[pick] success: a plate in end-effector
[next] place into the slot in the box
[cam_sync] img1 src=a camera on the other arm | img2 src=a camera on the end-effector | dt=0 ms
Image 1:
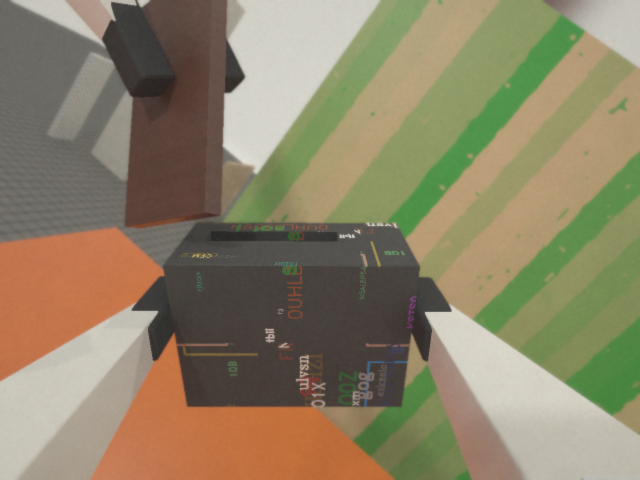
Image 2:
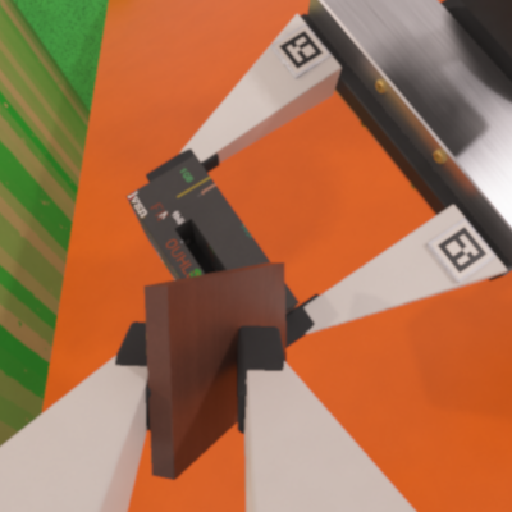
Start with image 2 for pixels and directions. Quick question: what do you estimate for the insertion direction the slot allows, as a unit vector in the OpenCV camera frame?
[-0.02, 0.24, 0.97]
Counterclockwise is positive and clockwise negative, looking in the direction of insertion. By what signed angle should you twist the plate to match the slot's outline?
+36°
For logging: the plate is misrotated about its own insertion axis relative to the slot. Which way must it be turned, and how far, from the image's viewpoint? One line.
counterclockwise 36 degrees
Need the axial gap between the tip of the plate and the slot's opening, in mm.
7.1 mm
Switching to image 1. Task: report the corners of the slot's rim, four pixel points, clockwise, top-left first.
[210, 231], [337, 231], [338, 241], [204, 240]
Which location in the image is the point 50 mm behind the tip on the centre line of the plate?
[177, 46]
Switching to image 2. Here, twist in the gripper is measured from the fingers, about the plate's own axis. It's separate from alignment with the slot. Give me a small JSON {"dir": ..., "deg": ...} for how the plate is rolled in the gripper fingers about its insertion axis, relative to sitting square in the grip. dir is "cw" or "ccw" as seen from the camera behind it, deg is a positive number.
{"dir": "ccw", "deg": 4}
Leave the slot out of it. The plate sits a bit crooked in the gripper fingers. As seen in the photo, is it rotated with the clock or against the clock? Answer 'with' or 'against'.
against
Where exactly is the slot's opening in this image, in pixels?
[213, 268]
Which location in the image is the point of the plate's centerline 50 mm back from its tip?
[205, 358]
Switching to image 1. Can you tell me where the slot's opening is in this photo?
[272, 236]
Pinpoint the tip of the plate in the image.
[168, 221]
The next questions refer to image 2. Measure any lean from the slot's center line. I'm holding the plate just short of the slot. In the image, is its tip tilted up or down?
Up
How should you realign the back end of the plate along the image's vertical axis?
Tilt it up
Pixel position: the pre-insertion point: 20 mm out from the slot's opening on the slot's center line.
[211, 251]
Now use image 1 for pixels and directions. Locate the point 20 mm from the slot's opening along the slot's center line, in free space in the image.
[270, 167]
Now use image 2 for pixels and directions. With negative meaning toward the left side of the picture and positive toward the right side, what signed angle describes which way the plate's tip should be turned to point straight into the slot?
-25°
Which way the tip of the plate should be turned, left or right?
It should be turned to the left.
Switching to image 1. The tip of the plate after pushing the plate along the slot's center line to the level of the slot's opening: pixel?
[172, 246]
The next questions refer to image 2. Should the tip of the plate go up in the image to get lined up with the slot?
Yes
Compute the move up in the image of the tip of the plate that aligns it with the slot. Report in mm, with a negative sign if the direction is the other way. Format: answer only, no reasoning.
18.1
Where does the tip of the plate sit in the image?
[278, 319]
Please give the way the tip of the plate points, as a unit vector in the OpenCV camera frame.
[0.40, -0.08, 0.91]
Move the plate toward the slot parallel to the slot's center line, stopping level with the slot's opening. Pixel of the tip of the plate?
[275, 322]
